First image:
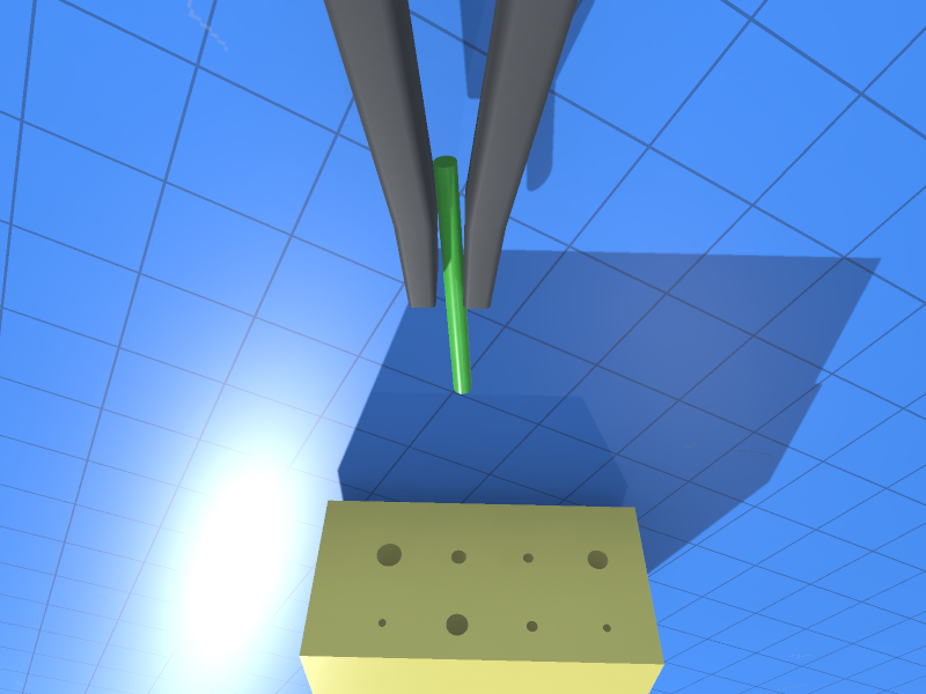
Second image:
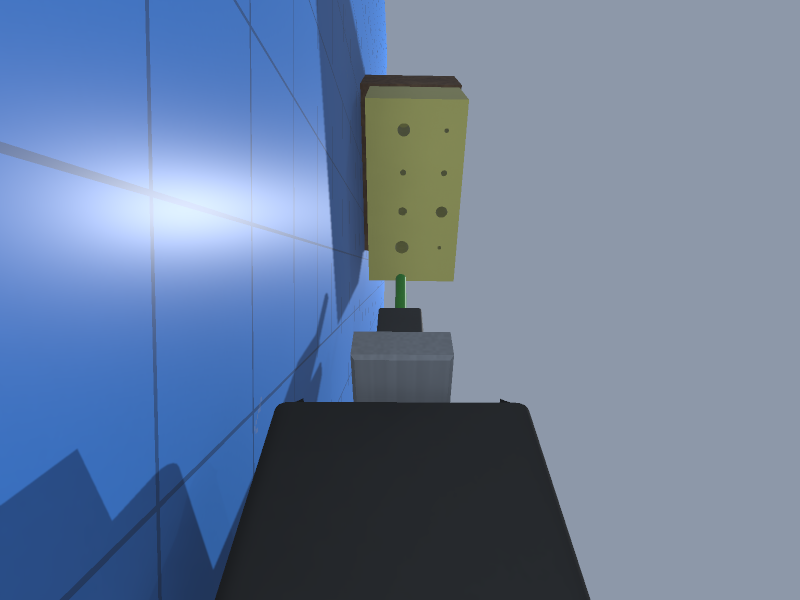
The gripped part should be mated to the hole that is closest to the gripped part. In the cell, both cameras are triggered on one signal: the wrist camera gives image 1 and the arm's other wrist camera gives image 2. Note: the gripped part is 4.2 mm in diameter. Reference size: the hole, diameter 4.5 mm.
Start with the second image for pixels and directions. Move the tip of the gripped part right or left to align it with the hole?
right

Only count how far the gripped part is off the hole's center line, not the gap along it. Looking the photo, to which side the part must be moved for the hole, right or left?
Right

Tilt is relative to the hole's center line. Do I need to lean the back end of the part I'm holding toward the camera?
Yes.

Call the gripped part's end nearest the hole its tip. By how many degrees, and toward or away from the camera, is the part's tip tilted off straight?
4 degrees, toward the camera.

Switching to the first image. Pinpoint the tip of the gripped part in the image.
(462, 387)

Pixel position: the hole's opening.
(458, 556)

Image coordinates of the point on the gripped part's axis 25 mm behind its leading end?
(456, 303)

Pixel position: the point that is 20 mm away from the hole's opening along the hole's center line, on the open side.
(459, 520)

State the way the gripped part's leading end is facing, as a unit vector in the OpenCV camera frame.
[0.05, 0.72, 0.69]

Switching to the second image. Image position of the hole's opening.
(402, 211)

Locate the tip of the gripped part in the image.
(400, 278)

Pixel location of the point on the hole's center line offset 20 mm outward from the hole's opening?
(402, 226)

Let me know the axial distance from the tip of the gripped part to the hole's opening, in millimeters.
74.4 mm

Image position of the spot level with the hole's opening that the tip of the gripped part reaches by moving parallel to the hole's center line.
(400, 211)

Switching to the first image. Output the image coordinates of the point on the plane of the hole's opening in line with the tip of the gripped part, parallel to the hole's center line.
(459, 553)
